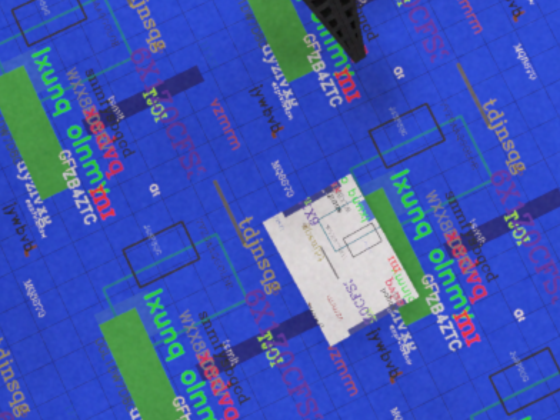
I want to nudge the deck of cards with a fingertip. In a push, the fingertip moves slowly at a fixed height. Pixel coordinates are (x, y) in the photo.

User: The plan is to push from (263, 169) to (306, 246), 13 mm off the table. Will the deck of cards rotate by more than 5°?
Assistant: Yes.
